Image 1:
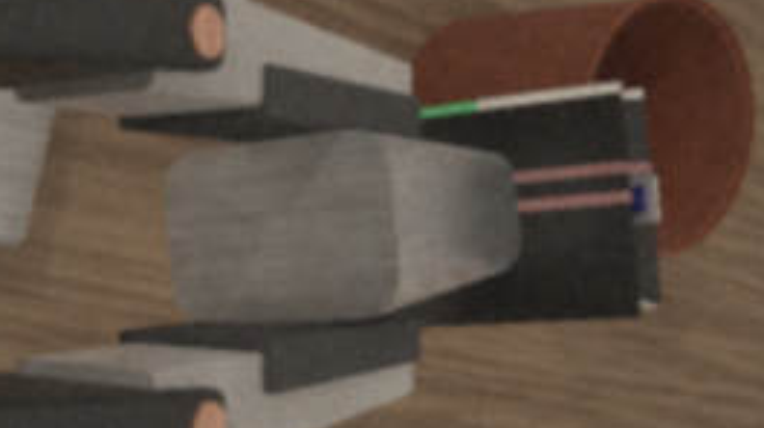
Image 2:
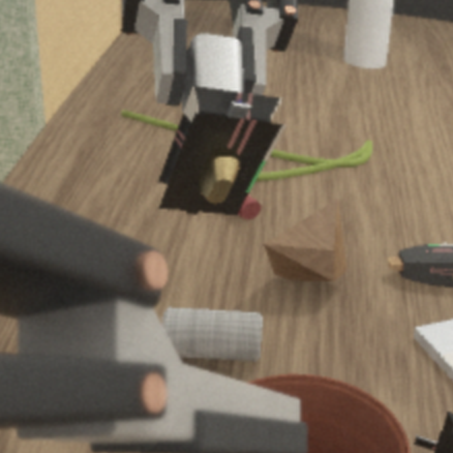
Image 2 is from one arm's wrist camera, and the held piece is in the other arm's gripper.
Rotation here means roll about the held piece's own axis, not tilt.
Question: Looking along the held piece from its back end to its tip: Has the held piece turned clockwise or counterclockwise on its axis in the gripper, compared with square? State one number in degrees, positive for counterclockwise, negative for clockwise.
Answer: 4

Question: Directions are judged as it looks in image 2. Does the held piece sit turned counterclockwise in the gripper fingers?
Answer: No
